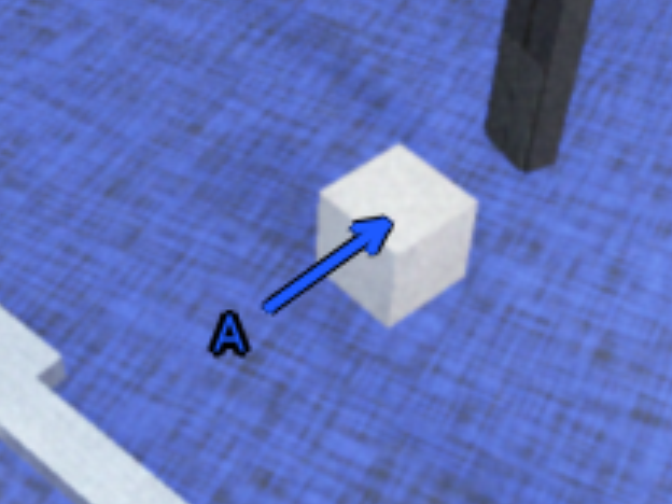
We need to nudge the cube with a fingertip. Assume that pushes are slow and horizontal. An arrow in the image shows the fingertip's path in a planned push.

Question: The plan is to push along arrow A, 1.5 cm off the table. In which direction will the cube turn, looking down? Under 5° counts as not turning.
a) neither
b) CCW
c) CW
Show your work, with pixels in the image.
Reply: The push goes from [269, 307] to [384, 224].
In the image, it goes mostly right.
The center of mass is at [393, 235].
The push's line passes above the center of mass.
Pushing right, above the center of mass, turns it clockwise.
Answer: c
